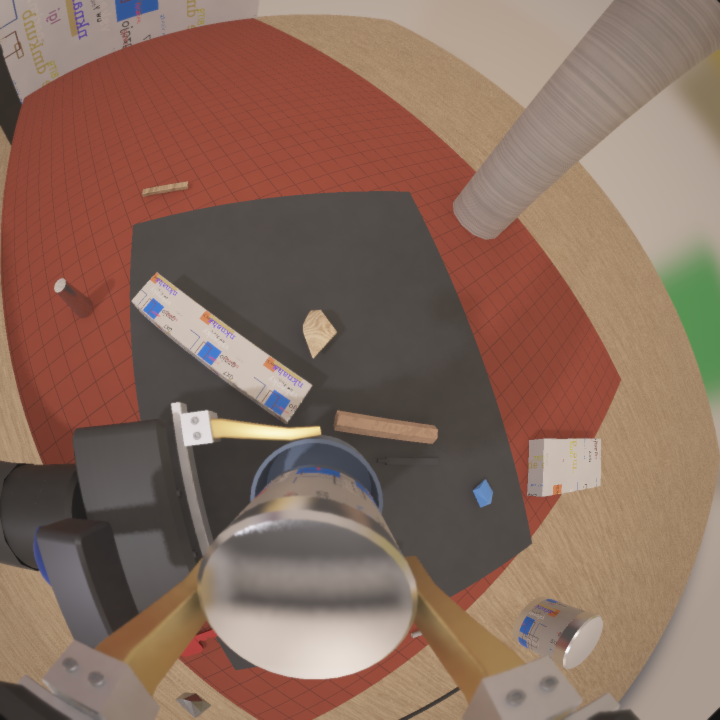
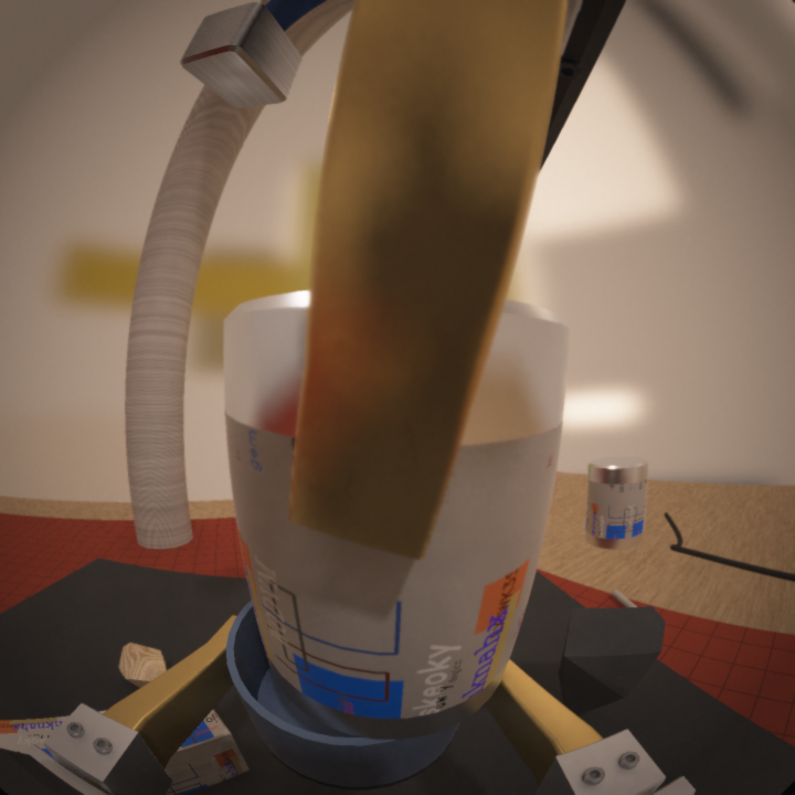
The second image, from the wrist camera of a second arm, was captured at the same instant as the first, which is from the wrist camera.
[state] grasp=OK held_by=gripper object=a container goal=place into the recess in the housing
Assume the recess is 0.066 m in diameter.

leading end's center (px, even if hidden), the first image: (316, 522)
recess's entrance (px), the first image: (316, 503)
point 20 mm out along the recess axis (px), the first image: (314, 515)
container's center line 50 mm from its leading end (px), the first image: (311, 563)
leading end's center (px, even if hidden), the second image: (387, 643)
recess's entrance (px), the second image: (351, 637)
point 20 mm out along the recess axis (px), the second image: (348, 586)
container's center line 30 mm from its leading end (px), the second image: (390, 560)
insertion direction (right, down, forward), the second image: [-0.03, 0.99, 0.13]
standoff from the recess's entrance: 0 mm
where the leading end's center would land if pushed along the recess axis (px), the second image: (387, 643)
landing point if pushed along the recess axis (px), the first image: (316, 522)
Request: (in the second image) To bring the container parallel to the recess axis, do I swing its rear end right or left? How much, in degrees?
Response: 0°
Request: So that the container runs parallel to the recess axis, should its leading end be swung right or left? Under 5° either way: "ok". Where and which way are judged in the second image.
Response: ok
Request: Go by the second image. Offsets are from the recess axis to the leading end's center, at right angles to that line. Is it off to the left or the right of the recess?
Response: right
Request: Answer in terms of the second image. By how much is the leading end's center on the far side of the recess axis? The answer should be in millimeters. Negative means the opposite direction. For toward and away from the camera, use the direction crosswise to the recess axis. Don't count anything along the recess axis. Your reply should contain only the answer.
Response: -2
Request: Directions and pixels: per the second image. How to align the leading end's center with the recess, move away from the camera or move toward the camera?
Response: away
